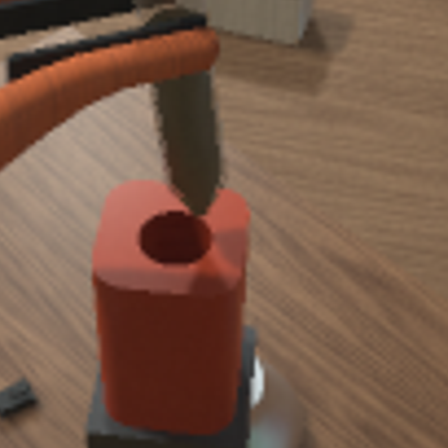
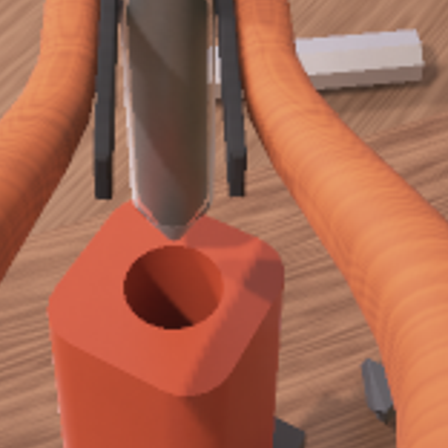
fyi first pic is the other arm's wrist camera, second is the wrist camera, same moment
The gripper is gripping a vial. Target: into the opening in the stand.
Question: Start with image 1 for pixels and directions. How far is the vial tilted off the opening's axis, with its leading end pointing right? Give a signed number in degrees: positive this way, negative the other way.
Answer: 5.9
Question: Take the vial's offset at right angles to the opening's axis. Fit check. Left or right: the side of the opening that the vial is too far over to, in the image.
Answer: Right
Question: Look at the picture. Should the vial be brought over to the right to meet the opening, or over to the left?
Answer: left
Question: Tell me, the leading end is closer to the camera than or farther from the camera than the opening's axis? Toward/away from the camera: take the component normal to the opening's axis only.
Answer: farther
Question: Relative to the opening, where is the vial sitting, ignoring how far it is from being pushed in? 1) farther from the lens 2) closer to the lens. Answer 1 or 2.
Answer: 1
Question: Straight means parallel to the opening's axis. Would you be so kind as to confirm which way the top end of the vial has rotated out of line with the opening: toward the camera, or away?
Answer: Toward
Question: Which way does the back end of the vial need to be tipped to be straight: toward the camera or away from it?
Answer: The back end needs to be tipped away from the camera.
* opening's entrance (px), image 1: (175, 238)
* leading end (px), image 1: (201, 212)
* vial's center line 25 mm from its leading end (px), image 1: (189, 130)
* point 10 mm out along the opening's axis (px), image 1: (175, 206)
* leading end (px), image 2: (174, 232)
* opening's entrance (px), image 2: (173, 286)
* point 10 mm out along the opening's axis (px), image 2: (173, 245)
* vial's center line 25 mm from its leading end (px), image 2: (171, 136)
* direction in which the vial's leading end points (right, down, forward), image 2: [0.02, 0.71, 0.70]
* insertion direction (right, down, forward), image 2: [0.01, 0.79, 0.62]
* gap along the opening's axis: 6.0 mm
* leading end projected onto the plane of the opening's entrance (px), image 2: (174, 256)
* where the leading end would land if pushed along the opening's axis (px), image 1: (201, 231)
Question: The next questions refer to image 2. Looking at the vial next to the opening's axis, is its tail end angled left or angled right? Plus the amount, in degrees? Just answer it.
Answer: 0.5° left
